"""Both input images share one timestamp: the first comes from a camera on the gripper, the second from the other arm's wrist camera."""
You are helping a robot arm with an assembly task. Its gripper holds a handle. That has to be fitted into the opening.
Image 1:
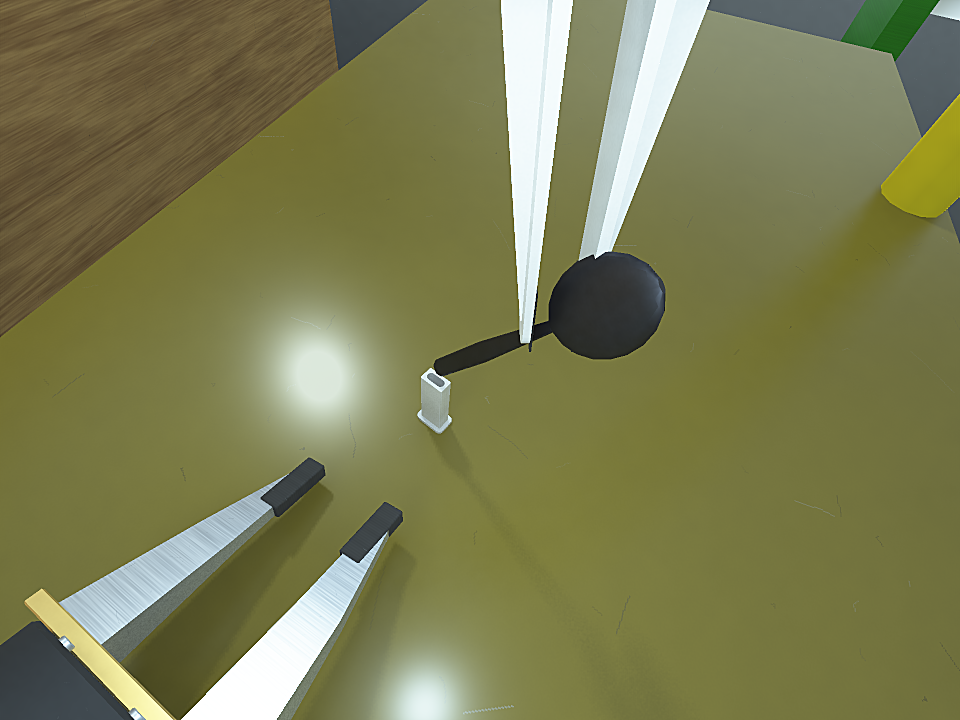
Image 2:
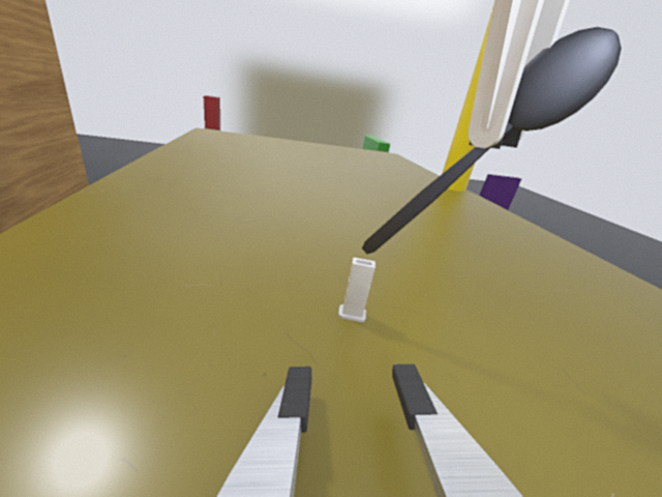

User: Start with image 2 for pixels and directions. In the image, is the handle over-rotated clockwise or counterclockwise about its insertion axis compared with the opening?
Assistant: clockwise
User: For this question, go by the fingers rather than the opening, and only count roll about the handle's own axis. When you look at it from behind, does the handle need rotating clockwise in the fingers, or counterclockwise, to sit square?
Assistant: clockwise
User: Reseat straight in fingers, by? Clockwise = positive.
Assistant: +22°
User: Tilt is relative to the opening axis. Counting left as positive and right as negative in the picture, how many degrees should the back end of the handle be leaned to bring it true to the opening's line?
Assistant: 33°
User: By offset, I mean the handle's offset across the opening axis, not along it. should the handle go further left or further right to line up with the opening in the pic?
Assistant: further right
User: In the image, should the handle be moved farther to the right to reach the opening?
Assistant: Yes
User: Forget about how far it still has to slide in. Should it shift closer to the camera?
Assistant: Yes
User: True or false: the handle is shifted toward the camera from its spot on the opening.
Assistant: False
